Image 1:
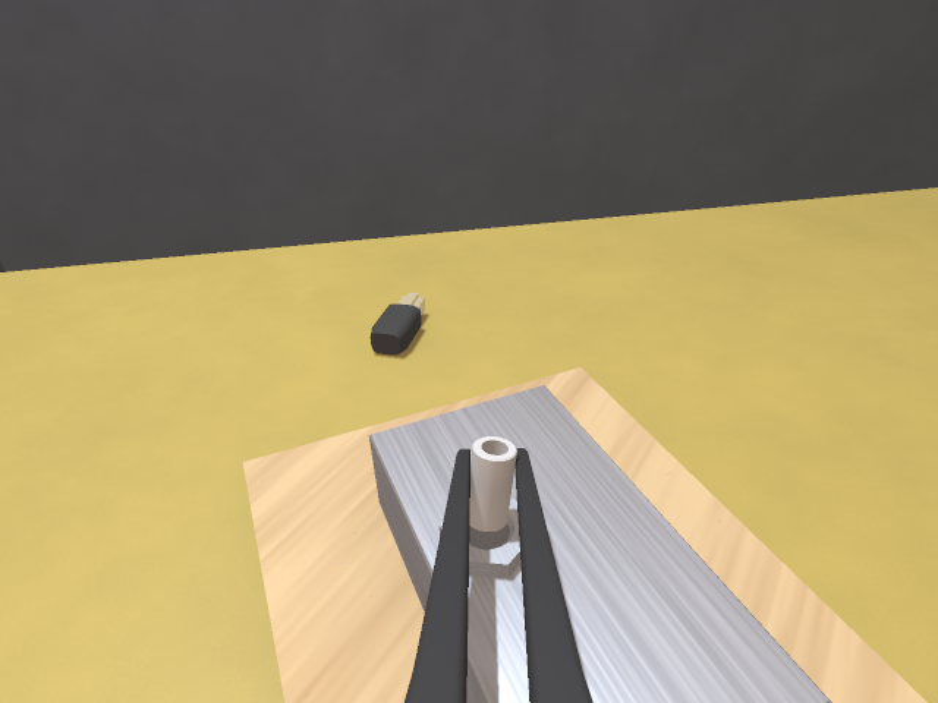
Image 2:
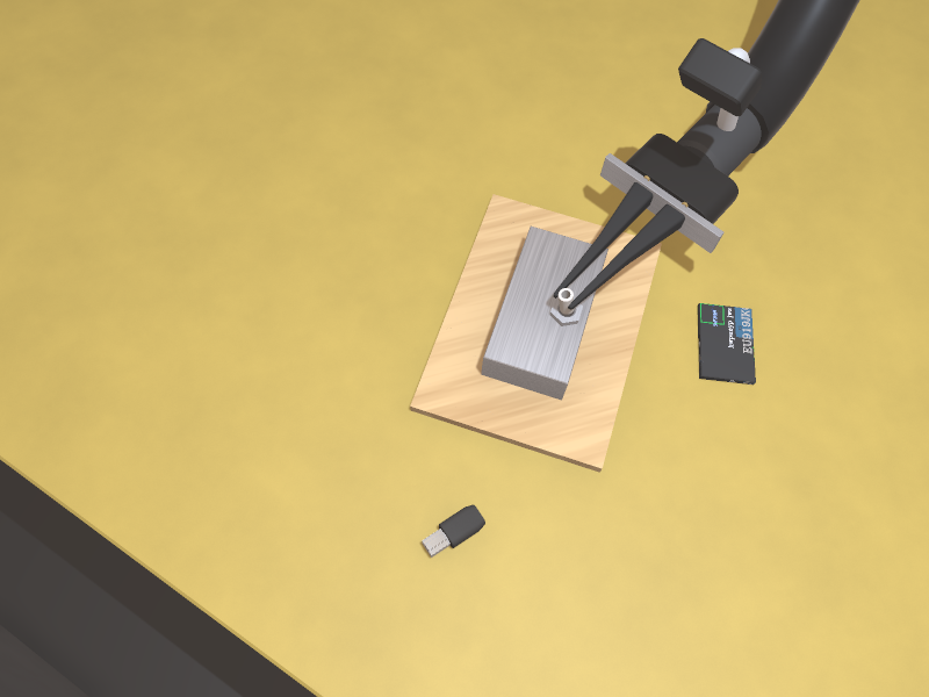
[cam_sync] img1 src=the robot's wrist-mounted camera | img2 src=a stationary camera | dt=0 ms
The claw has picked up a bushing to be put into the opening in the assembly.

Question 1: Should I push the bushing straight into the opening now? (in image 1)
Not yet. Tilt the bushing's tail end 7° left and 9° closer to the camera, pivoting on its lower end. Shift the bushing 0.7 mm closer to the camera. Then slide it straight in.
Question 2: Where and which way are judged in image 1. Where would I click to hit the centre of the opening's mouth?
(487, 528)
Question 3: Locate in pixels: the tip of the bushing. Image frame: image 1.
(486, 517)
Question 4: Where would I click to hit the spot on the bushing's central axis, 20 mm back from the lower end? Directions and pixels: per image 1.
(494, 448)
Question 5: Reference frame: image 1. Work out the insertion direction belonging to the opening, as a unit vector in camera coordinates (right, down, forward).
[0.04, 0.84, 0.54]
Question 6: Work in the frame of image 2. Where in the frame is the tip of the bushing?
(567, 307)
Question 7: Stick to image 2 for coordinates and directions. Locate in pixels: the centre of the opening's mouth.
(566, 309)
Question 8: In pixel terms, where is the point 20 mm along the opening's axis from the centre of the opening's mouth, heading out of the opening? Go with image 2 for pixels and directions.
(571, 294)
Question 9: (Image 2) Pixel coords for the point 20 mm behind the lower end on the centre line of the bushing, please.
(565, 294)
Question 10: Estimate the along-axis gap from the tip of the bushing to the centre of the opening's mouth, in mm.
2.8 mm
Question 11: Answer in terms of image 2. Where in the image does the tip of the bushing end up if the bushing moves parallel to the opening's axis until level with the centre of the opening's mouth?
(566, 309)
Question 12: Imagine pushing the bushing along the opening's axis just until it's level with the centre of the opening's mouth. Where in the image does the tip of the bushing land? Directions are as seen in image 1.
(486, 525)
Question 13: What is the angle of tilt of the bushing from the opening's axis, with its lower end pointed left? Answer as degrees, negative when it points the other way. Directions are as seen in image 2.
-10
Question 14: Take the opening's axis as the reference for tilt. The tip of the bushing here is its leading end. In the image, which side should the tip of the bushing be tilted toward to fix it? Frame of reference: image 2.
Left
